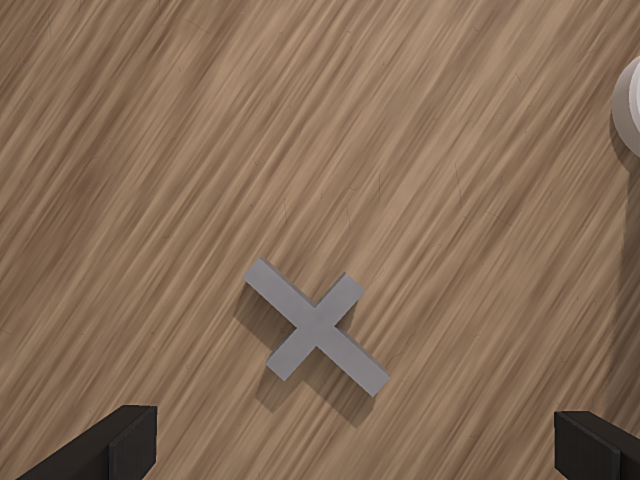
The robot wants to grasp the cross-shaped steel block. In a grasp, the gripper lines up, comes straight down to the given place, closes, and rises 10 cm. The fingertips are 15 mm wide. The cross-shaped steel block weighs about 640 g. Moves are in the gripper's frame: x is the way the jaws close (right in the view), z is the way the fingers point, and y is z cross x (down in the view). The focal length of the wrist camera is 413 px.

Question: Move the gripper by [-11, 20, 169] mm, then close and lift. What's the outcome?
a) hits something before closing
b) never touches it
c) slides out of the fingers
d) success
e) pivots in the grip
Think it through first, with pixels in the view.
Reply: Open fingertips: [239, 354] and [398, 356]
Their height above the table: 15 mm
Way in: clear.
The fingers overlap it by 11 mm from their tips.
Width at the pads: 75 mm
Once gripped, the pads press on it about 15° from head-on.
Weight: about 640 g
Center of mass: [315, 323], 22 mm horizontally from the middle of where it's gripped
The pads can hold that.
Answer: d

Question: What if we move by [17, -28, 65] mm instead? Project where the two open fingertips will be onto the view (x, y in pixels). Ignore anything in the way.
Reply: [256, 304] and [507, 307]

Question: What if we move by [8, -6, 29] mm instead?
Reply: [215, 379] and [529, 383]

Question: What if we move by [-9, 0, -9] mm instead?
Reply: [106, 449] and [538, 455]

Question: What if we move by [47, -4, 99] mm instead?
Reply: [324, 342] and [535, 345]

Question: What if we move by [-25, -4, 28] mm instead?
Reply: [115, 386] and [433, 390]
